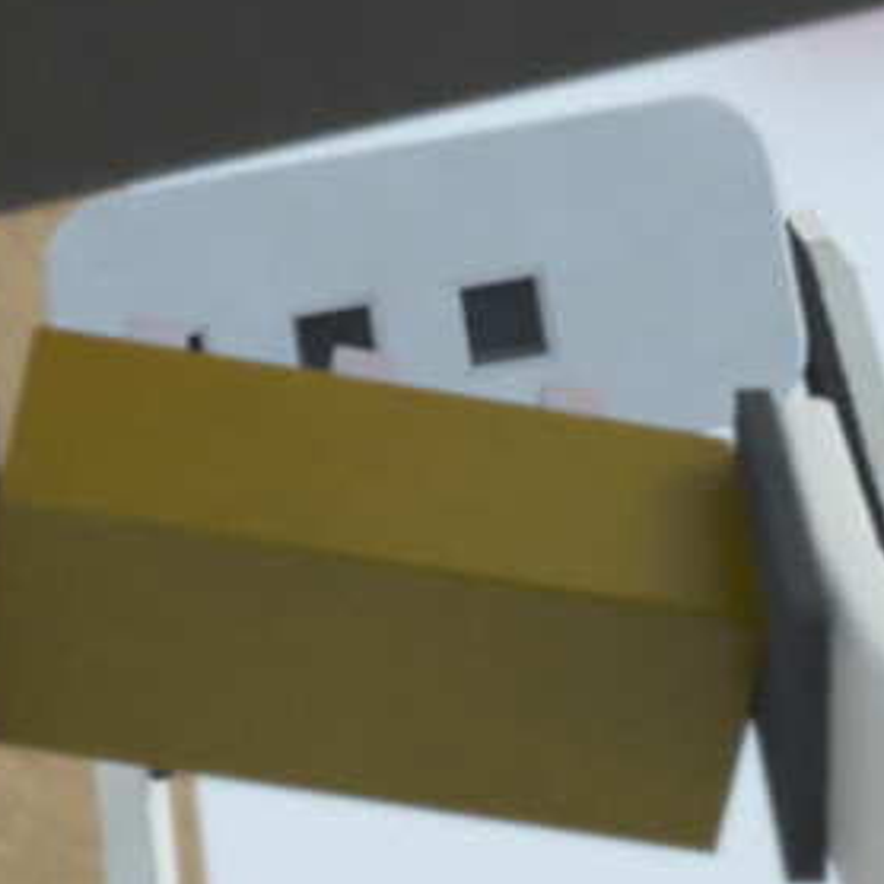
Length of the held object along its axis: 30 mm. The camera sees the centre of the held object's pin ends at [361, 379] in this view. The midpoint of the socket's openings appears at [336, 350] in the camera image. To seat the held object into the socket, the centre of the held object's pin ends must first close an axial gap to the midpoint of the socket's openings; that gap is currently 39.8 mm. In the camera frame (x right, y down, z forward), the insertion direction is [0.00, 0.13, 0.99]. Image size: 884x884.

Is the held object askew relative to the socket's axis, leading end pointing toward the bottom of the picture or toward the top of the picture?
up

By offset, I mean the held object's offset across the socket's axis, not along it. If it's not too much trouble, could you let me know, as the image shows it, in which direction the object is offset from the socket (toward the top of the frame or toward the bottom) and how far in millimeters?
Toward the top of the frame, 1.1 mm

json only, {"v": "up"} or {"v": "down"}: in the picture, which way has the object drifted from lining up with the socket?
{"v": "up"}

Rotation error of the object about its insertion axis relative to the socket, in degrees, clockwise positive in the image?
+20

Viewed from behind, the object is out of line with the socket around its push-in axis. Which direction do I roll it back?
Counterclockwise

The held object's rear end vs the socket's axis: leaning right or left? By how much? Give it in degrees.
right, 1°

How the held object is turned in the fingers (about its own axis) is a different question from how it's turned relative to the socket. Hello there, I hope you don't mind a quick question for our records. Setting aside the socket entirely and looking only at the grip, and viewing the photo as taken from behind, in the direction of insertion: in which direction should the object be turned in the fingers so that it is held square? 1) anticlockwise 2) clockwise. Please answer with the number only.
1

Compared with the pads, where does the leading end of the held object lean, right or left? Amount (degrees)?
left, 1°

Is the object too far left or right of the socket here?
right

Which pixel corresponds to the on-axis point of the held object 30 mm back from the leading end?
[363, 677]

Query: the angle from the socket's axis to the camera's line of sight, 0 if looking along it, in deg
4°

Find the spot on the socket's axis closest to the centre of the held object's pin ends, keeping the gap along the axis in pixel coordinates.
[318, 399]

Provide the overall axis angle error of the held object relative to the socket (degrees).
23°
